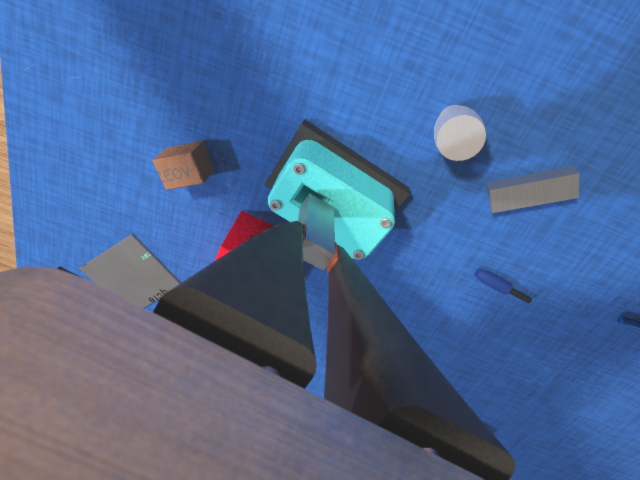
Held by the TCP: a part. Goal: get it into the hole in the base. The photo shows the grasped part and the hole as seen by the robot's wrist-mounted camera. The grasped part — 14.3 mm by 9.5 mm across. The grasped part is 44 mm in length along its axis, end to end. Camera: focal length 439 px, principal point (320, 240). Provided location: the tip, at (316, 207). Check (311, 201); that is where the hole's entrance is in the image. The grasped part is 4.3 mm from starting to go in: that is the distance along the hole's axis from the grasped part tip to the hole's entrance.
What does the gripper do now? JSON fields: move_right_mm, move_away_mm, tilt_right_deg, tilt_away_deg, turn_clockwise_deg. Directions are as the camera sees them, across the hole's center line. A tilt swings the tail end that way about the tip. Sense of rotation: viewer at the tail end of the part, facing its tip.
{"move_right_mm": -3.4, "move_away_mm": 0.1, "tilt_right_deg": -6, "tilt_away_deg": 4, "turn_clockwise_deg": 1}
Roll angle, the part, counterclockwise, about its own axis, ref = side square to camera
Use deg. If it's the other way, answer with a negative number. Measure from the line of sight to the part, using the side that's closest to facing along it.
-29
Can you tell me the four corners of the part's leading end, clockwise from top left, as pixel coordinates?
(309, 193), (333, 207), (323, 221), (299, 208)
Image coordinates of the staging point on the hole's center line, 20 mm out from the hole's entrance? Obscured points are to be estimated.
(305, 221)
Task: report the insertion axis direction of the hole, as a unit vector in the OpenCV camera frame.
[0.13, -0.54, 0.83]
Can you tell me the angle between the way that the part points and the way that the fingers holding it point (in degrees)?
11°
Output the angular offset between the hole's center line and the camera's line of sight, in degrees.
29°
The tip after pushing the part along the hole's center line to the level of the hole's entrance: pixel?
(317, 203)
